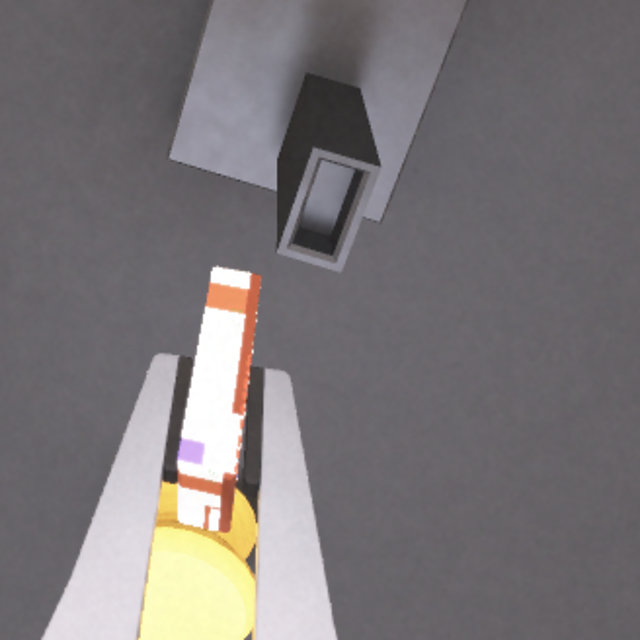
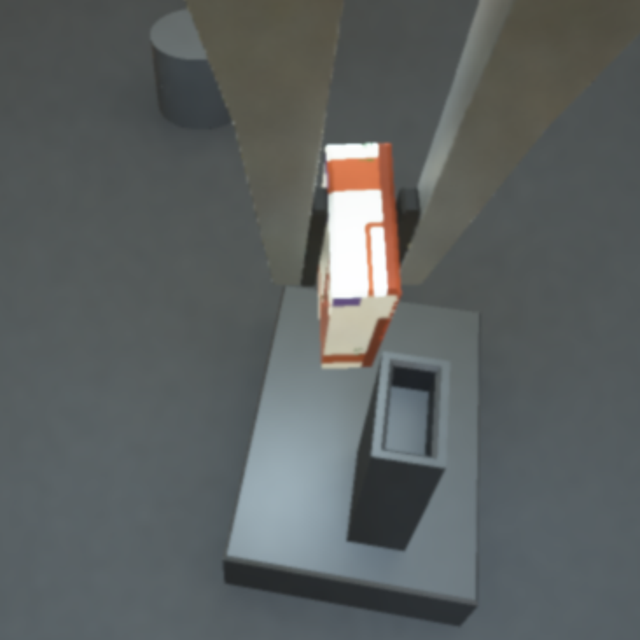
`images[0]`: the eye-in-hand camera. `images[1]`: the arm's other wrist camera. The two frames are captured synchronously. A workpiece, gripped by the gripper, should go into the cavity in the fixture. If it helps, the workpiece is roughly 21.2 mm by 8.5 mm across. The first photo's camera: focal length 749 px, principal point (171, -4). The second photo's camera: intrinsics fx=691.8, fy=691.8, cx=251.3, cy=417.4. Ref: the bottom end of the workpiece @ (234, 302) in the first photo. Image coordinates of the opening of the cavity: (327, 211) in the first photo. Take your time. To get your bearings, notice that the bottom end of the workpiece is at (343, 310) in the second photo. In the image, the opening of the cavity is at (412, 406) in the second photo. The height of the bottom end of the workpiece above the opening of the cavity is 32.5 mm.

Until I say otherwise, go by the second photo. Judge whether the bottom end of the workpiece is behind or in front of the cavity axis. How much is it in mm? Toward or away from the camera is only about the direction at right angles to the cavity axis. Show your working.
The second photo: tip at (343, 310), cavity at (412, 406)
The first photo: tip at (234, 302), cavity at (327, 211)
Let g be the gap along the axis, d the offset away from the second photo's camera, and s the offset to the right in the second photo
s ≈ -17.3 mm
In the second photo it looks 12.1 mm out along the axis: 0.59 g + 0.8 d + 0.08 s = 12.1
In the first photo it looks 14.9 mm out along the axis: 0.52 g - 0.74 d + 0.42 s = 14.9
Solving: g = 32.5 mm, d = -7.1 mm
Answer: In front, 7.1 mm
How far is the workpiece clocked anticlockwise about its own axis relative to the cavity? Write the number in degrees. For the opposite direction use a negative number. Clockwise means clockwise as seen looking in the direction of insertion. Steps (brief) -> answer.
Across its tip, its midline runs from (322, 310) to (364, 309)
Matched to the cavity, that would run from (323, 307) to (364, 313)
So it's rolled about 11° anticlockwise
Answer: +11
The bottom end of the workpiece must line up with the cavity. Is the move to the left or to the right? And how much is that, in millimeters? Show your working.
Tip at (343, 310), cavity at (412, 406)
Gap along the axis ≈ 32.5 mm
Pushed straight in, it lands at (326, 412)
Its miss has a component of 81.9 px to the left
Scale that way ≈ 4.73 px/mm
Offset = 81.9 / 4.73 = 17.3 mm
Answer: Right, 17.3 mm
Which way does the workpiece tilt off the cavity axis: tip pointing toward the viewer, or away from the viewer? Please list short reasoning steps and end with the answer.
If it were straight, the workpiece would be seen about 42° from end-on
It's seen about 21° from end-on
Its back end leans 42 - 21 = 21° toward the viewer, so its tip points away from the viewer
Answer: Away
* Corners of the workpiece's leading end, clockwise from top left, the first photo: (217, 266), (257, 274), (251, 334), (213, 327)
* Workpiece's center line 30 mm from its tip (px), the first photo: (207, 480)
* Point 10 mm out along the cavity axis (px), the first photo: (330, 237)
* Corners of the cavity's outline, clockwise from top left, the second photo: (394, 362), (437, 369), (432, 454), (386, 446)
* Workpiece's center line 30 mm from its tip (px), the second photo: (360, 227)
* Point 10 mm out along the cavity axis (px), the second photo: (422, 379)
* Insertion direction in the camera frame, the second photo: [0.00, 0.54, 0.84]
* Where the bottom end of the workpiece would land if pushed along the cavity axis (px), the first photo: (242, 207)
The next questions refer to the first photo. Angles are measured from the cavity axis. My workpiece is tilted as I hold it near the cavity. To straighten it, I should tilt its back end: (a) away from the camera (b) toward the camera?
b
